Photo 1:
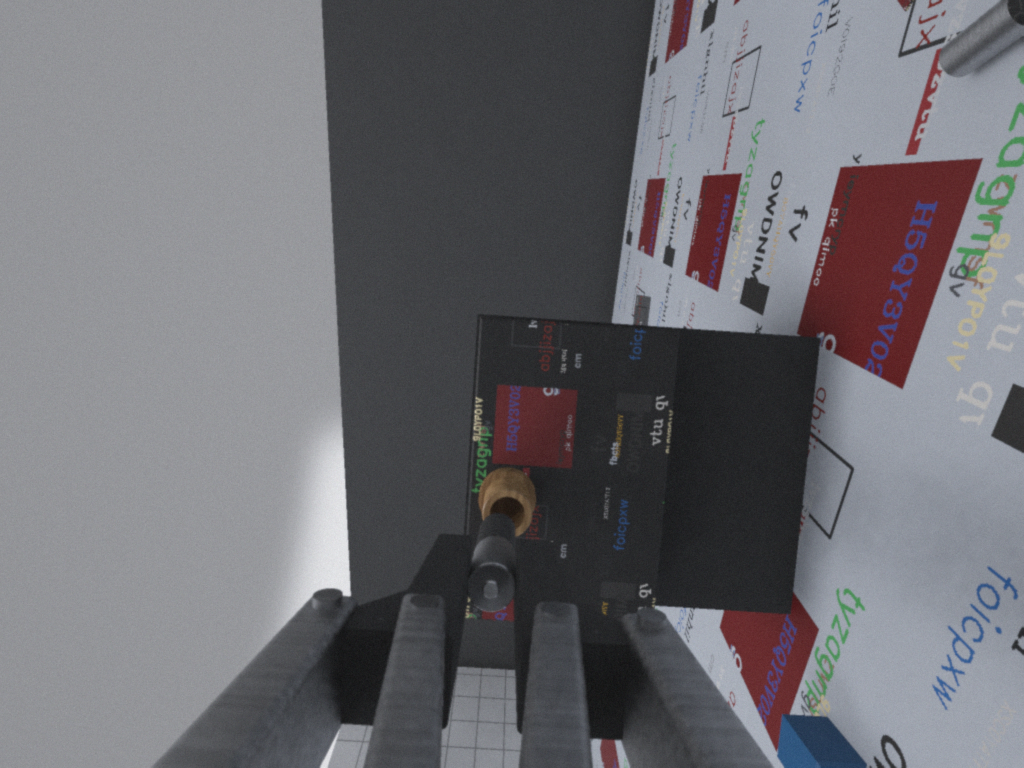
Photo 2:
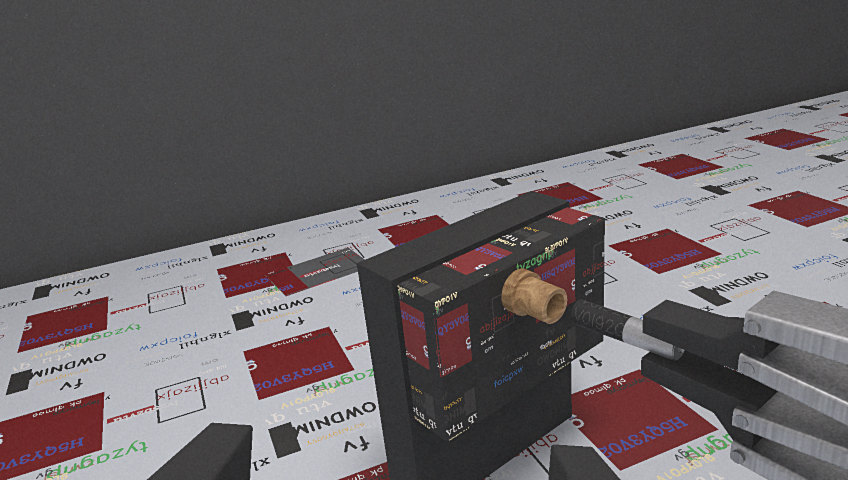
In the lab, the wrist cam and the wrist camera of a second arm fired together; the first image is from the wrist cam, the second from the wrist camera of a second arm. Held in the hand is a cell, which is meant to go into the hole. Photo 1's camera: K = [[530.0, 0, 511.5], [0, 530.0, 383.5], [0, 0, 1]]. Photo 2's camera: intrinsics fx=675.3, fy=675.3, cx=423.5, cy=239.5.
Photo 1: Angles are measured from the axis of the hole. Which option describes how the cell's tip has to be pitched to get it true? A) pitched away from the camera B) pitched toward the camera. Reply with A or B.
B
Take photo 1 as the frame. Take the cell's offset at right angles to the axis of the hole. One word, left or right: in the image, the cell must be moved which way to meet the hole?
right
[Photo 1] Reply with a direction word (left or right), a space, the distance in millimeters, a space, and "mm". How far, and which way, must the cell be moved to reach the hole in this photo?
right 2.8 mm
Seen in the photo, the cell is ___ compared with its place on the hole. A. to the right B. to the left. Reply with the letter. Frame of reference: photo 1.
B
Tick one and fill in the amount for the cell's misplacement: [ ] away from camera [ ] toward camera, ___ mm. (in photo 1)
Away from camera, 1.0 mm
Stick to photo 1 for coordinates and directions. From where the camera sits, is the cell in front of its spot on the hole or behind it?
behind
